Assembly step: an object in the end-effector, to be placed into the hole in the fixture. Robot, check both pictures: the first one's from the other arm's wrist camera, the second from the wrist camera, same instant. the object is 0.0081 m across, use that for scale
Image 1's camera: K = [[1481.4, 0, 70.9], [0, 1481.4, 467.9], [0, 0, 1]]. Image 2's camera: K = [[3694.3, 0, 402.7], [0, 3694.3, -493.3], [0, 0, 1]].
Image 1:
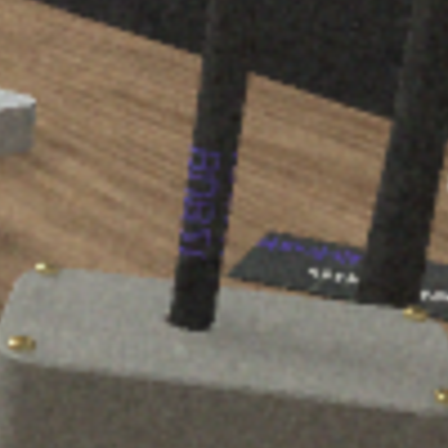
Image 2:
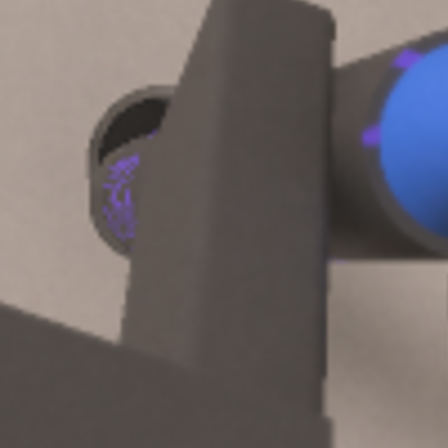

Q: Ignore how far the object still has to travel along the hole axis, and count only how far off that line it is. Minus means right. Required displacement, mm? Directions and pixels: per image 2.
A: -1.0 mm
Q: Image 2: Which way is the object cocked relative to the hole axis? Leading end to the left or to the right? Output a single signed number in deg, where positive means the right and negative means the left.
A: 0
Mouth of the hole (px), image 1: [191, 321]
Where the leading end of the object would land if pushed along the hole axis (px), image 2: [148, 200]
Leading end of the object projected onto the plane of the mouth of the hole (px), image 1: [191, 326]
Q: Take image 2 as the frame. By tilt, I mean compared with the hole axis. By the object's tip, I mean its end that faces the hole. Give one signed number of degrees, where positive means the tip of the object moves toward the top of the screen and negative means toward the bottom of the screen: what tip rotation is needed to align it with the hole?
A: 3
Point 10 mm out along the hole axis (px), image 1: [199, 268]
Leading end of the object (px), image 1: [191, 324]
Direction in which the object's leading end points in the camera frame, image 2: [-0.16, 0.20, 0.97]
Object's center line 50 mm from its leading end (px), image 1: [229, 37]
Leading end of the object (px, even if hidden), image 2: [148, 200]
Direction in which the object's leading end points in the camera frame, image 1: [-0.10, 0.92, 0.37]
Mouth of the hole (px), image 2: [163, 161]
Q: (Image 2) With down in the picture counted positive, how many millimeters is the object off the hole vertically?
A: 2.5 mm
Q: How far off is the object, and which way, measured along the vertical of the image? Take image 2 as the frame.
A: 2.5 mm toward the bottom
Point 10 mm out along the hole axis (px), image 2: [177, 164]
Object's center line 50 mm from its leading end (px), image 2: [236, 184]
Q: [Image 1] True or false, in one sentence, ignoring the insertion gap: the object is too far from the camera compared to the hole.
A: False, it is not too far from the camera.
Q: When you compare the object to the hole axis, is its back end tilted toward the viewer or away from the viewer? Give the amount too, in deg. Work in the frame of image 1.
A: Away, 3°
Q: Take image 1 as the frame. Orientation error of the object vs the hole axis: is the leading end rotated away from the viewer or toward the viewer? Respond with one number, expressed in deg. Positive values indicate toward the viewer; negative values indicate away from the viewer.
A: +3
